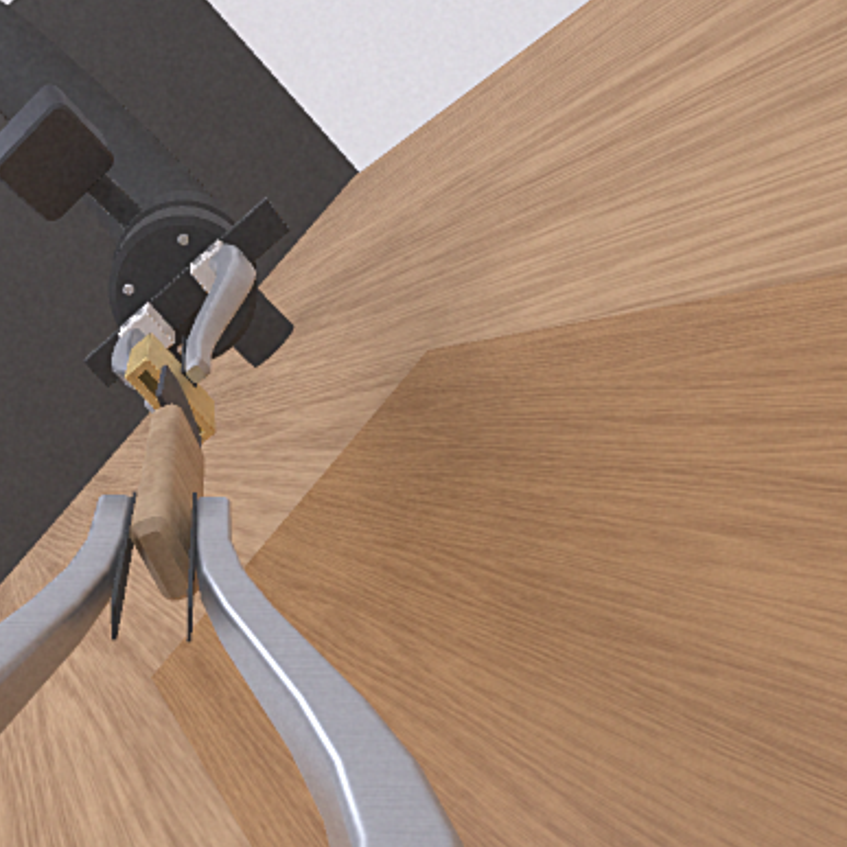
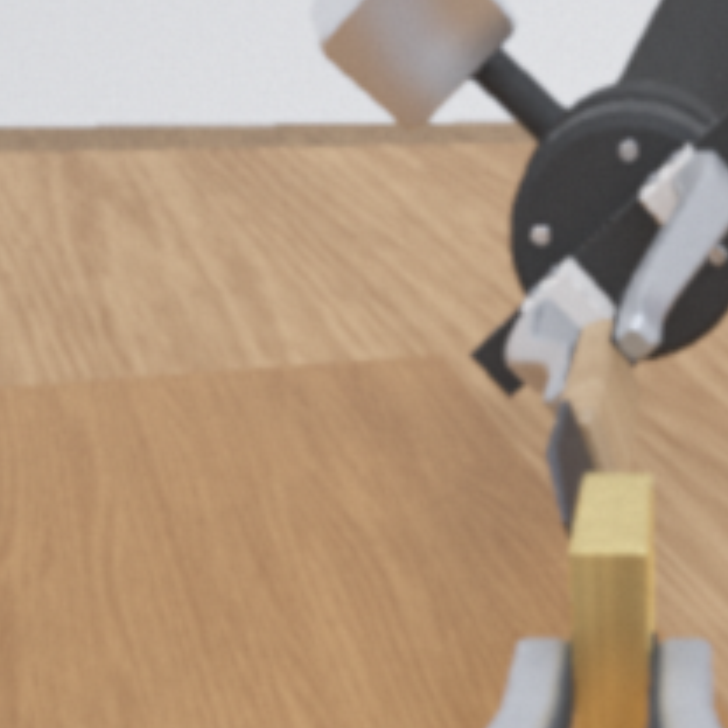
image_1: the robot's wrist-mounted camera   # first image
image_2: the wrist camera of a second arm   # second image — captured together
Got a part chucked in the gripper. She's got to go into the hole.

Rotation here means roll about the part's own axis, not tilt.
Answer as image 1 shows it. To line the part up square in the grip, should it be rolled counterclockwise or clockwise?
Clockwise
